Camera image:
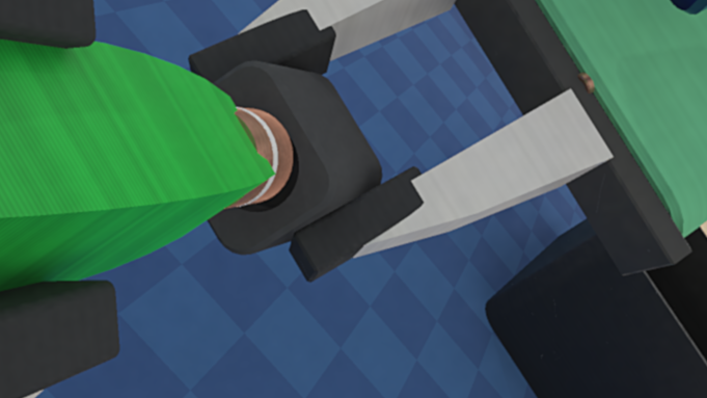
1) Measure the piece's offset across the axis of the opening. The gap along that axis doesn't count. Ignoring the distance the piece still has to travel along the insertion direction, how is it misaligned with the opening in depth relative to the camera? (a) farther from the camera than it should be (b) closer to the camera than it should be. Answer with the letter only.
b
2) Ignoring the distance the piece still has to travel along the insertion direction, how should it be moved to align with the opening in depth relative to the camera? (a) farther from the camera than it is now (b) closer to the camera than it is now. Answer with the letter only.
a
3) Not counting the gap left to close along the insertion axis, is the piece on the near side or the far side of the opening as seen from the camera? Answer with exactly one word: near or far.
near
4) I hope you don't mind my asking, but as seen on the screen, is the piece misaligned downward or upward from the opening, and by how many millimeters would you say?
Upward, 1.7 mm
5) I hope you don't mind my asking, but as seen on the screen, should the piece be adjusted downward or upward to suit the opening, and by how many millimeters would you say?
Downward, 1.7 mm
